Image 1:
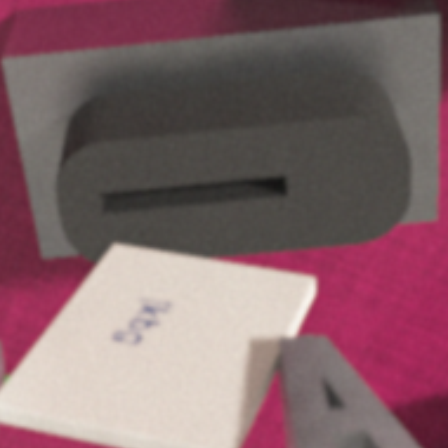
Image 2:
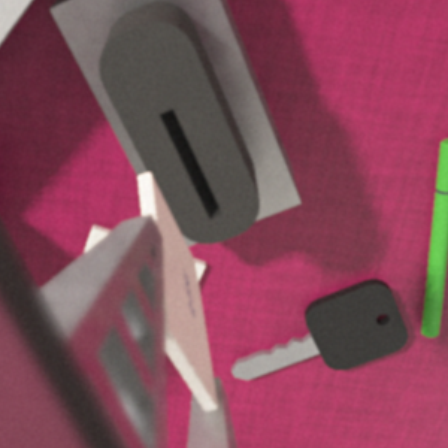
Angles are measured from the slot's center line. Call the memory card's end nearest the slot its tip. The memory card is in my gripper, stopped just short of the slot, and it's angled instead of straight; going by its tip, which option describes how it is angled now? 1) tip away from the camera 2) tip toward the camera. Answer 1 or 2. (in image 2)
2
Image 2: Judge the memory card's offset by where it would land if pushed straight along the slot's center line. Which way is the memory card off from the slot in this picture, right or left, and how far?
Left, 4 mm
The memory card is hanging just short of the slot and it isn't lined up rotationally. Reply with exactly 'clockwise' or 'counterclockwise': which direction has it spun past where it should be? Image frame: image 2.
clockwise
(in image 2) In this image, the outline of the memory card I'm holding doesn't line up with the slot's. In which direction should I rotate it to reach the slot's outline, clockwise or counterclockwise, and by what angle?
Counterclockwise, 5°.
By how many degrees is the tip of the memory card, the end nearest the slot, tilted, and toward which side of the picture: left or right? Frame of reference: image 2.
8° to the left
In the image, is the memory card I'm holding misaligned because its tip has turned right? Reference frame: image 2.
No
